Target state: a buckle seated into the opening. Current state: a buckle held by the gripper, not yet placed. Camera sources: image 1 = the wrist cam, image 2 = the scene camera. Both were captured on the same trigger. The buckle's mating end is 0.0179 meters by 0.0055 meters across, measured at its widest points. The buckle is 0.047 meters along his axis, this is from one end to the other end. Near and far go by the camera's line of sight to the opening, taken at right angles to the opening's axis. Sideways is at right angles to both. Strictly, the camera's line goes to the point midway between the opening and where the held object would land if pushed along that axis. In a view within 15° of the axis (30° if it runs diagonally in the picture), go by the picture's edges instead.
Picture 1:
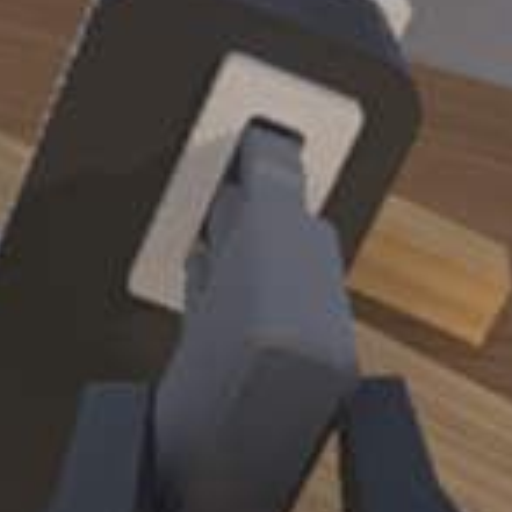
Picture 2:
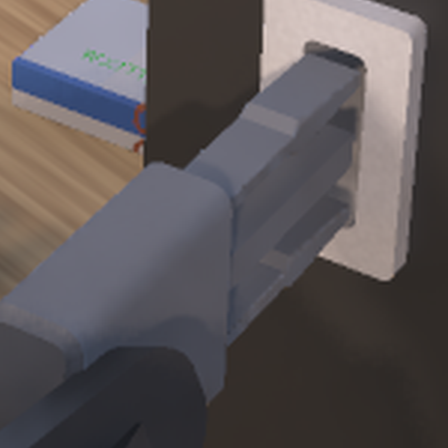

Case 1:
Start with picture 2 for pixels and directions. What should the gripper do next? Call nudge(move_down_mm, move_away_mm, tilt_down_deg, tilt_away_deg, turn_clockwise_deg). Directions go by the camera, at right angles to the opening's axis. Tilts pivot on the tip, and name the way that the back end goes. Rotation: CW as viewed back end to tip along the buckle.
nudge(0.0, -0.1, 0, 0, 0)
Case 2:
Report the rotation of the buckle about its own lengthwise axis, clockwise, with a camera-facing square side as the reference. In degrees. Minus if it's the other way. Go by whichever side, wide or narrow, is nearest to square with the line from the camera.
-33
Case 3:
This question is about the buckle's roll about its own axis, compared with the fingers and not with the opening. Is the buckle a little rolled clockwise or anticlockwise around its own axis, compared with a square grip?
clockwise
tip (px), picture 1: (242, 205)
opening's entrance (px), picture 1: (243, 204)
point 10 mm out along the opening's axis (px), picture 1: (244, 246)
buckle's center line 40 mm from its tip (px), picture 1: (247, 420)
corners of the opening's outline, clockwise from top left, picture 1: (251, 110), (310, 134), (235, 292), (178, 271)
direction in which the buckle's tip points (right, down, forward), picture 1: [-0.01, -0.36, 0.93]
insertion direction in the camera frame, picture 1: [-0.01, -0.36, 0.93]
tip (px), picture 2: (328, 137)
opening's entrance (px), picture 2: (329, 136)
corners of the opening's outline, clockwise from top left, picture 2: (304, 37), (367, 59), (354, 232), (293, 209)
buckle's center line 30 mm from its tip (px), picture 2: (148, 316)
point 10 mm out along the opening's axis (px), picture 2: (273, 191)
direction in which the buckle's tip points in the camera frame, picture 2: [0.52, -0.42, 0.74]
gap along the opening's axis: 0.2 mm
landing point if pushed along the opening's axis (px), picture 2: (328, 136)
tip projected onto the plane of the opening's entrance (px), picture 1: (242, 204)
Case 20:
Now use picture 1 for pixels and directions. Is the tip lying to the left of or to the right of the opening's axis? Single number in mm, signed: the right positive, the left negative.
-0.1
